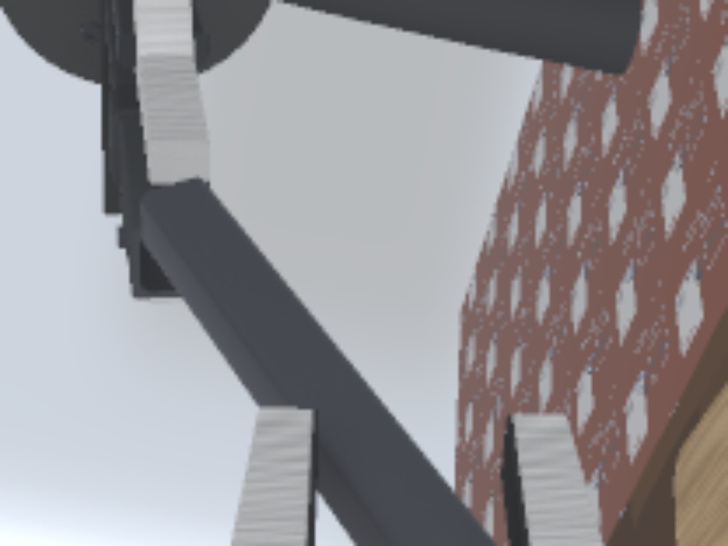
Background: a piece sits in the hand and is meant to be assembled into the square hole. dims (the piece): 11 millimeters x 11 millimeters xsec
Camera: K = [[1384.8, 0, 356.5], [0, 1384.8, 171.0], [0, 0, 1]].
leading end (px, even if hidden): [172, 210]
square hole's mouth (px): [174, 262]
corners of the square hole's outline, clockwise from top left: [139, 235], [210, 232], [208, 288], [139, 292]
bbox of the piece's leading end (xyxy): [141, 176, 202, 243]
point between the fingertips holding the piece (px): [411, 441]
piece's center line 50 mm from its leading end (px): [323, 410]
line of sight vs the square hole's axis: 36.3 deg
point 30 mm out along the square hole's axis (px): [192, 384]
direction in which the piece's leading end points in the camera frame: [-0.49, -0.50, 0.71]
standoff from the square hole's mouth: 2 mm
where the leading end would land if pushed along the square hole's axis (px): [171, 204]
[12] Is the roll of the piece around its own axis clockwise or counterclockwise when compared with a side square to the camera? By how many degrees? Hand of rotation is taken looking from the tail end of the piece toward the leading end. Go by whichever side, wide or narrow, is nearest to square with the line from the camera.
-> clockwise, 27.0 deg
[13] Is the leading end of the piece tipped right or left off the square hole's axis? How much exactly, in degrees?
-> left, 17.9 deg
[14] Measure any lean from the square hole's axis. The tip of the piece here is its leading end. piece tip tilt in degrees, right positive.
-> -17.9
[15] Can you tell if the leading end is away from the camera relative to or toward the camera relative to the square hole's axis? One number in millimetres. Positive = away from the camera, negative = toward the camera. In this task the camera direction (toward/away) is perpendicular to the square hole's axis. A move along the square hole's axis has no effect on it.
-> -11
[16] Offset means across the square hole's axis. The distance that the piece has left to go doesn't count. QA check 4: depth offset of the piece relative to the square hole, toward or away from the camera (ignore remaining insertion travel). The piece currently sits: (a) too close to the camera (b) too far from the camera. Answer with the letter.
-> a
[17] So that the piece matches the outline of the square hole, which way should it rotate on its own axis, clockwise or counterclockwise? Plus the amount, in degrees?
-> clockwise, 3.1 deg
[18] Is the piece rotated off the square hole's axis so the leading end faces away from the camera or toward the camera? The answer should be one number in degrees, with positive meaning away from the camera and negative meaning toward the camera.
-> -3.1
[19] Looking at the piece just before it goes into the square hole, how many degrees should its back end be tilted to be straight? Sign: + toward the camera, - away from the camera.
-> +3.1°
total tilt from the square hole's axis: 18.2 deg
